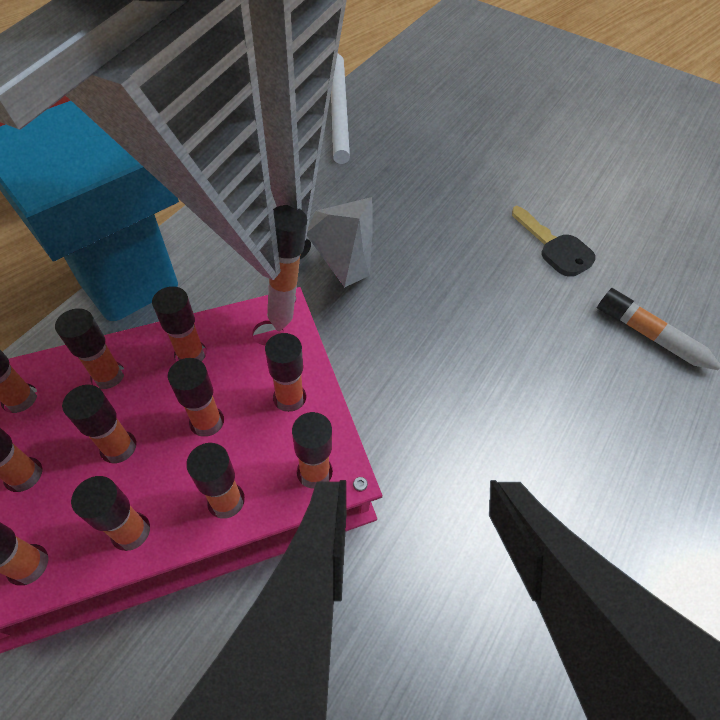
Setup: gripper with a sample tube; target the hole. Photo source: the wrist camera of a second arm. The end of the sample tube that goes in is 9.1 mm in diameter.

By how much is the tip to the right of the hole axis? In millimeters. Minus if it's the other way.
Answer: 4
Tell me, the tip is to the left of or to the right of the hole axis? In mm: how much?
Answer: 4 mm right
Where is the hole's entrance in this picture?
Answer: (268, 332)
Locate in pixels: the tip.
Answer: (279, 328)
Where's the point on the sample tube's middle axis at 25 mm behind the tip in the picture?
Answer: (282, 283)
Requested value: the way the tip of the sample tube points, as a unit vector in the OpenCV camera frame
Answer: [-0.17, 0.55, 0.82]
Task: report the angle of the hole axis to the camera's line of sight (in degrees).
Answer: 36
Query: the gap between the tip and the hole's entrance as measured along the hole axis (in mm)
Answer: 1
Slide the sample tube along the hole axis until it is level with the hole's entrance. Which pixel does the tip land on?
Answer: (279, 330)
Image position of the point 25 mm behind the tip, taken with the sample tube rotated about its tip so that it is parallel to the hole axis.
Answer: (273, 284)
